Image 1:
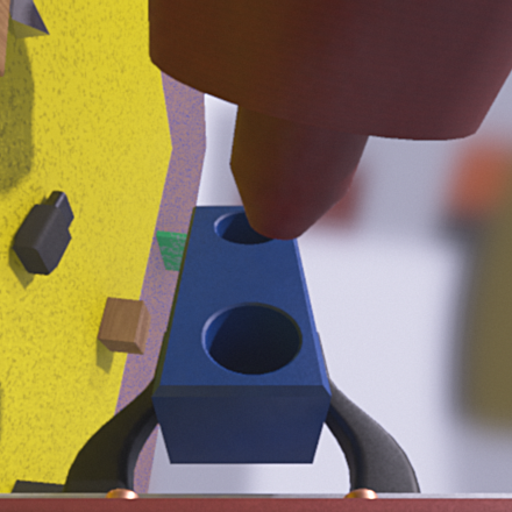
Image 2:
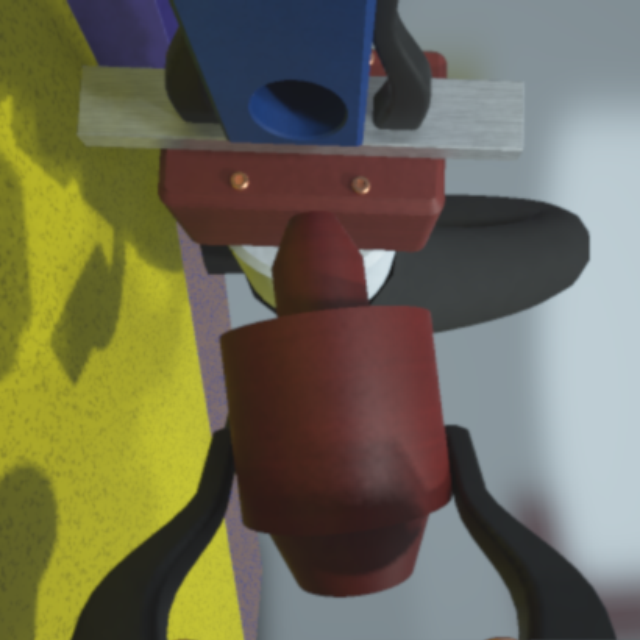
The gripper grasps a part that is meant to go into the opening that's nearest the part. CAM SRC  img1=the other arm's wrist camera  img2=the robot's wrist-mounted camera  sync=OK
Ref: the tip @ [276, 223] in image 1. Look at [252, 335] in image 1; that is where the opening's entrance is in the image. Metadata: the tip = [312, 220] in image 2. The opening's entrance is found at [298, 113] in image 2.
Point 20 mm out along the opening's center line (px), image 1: [254, 255]
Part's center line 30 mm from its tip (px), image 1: [331, 7]
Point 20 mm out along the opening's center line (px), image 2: [295, 206]
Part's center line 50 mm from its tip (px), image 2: [341, 461]
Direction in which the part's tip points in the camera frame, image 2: [-0.12, -0.99, -0.01]
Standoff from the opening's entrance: 24 mm
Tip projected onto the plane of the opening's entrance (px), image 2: [316, 103]
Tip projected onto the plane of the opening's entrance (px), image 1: [269, 323]
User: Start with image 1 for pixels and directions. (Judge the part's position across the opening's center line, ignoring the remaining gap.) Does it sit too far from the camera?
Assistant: Yes.
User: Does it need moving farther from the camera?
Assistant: No.
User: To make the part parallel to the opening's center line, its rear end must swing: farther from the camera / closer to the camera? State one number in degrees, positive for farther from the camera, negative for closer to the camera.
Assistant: 1
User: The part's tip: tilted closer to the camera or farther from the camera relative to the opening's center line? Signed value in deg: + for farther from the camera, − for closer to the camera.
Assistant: 1
